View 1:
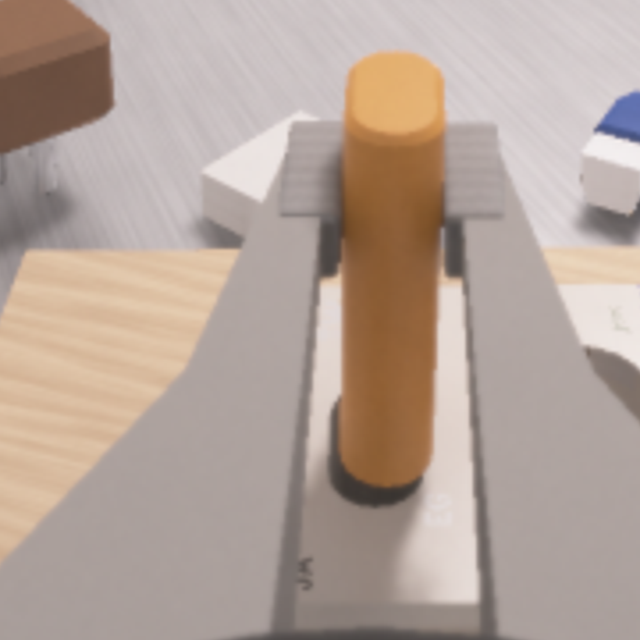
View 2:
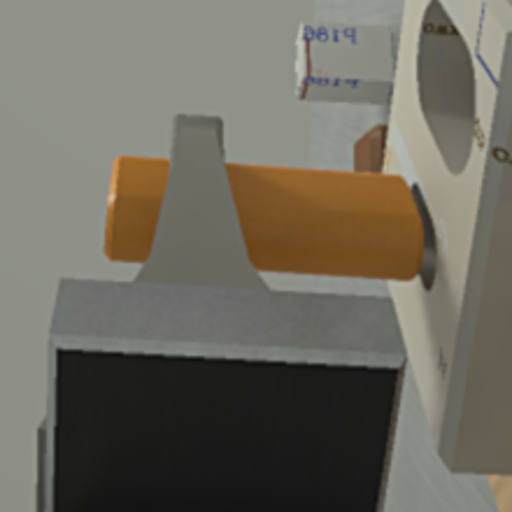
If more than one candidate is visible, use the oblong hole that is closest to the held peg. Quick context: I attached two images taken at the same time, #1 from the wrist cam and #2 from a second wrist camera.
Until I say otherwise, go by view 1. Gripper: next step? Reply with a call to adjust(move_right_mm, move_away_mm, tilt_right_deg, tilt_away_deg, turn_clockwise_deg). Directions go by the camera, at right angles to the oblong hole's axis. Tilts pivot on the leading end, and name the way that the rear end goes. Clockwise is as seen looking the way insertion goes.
adjust(-1.2, 0.0, -1, 0, -1)
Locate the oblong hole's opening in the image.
[375, 441]
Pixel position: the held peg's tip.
[386, 429]
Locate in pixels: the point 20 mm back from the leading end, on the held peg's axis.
[390, 280]
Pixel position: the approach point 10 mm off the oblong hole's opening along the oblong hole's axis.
[375, 369]
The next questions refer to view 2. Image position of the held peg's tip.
[410, 226]
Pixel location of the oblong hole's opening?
[420, 235]
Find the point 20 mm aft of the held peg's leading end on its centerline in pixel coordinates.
[272, 217]
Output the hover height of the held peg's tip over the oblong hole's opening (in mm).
1.7
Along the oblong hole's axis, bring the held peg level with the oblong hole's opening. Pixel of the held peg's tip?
[421, 227]
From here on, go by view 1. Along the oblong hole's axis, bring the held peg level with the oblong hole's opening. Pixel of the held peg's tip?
[386, 441]
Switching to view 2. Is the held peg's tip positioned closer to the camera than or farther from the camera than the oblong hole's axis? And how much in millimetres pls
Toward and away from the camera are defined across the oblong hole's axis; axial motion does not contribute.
0.6 mm closer
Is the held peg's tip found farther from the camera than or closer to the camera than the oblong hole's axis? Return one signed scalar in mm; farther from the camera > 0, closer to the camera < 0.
-0.6
